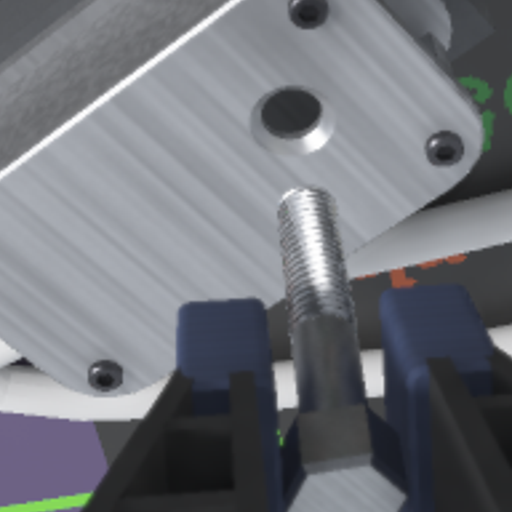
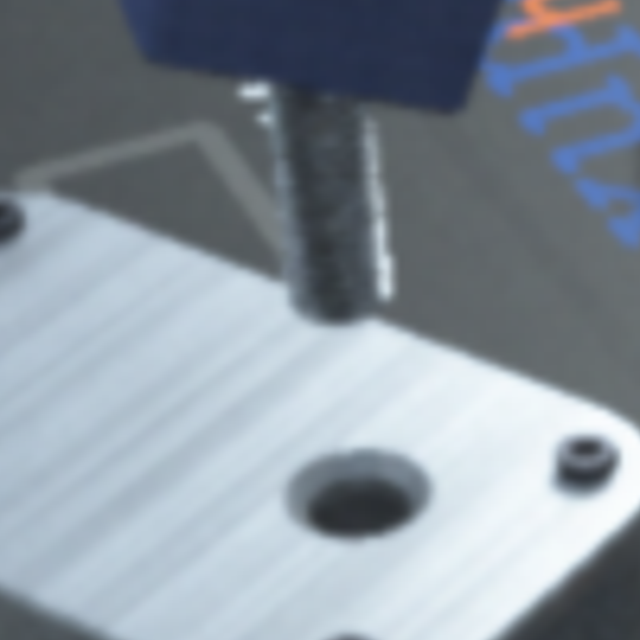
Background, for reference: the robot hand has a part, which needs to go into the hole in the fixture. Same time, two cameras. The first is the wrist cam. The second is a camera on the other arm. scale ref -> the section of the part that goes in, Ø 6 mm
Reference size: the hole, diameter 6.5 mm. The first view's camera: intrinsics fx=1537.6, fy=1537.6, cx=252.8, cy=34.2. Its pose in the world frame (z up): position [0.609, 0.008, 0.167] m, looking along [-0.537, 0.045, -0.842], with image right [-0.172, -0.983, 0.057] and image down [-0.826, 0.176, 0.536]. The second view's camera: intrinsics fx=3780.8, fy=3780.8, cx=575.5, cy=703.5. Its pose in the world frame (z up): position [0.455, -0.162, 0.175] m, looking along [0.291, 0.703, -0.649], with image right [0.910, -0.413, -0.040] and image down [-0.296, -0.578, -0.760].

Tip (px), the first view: (306, 207)
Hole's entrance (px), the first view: (292, 121)
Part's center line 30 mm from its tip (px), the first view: (337, 441)
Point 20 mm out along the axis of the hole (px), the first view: (309, 245)
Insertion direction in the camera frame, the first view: [-0.06, -0.54, 0.84]
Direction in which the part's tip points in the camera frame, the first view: [-0.05, -0.54, 0.84]
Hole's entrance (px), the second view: (358, 493)
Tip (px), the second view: (339, 300)
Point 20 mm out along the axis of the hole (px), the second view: (331, 216)
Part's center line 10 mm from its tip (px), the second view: (324, 153)
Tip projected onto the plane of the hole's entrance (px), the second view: (358, 496)
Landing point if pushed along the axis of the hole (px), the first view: (295, 121)
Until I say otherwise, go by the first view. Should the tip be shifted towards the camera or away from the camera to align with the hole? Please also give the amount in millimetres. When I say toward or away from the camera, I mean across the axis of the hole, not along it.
0 mm
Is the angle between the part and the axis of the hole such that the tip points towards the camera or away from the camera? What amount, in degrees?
0.0°
